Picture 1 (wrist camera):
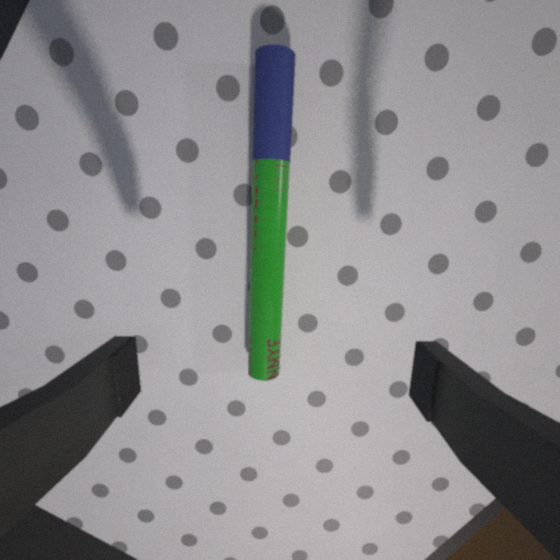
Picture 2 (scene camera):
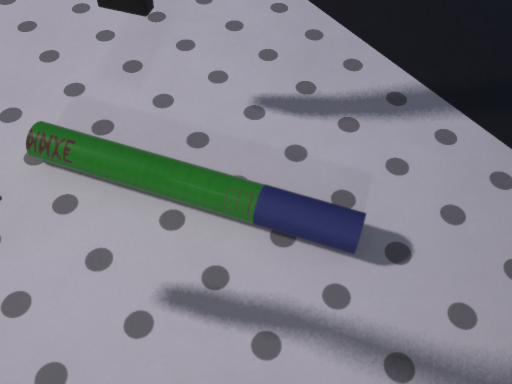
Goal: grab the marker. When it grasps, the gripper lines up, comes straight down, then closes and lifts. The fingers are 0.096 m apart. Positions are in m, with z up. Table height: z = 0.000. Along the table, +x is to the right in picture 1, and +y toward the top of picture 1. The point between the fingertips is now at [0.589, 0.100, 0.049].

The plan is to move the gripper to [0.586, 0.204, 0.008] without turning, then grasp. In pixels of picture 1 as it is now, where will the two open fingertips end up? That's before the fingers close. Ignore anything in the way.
[148, 80] and [385, 85]

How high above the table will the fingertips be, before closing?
0.008 m

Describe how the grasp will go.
It's held firmly, and lifts cleanly.

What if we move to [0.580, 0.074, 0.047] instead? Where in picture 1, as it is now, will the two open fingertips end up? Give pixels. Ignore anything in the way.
[126, 424] and [378, 428]

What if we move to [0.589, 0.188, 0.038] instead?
[125, 98] and [423, 104]

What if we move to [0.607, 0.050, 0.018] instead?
[214, 425] and [409, 428]

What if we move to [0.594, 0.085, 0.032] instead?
[173, 377] and [401, 381]

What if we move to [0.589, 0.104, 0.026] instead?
[163, 328] and [389, 331]

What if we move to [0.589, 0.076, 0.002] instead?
[185, 361] and [368, 364]

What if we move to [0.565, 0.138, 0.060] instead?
[24, 263] and [356, 269]
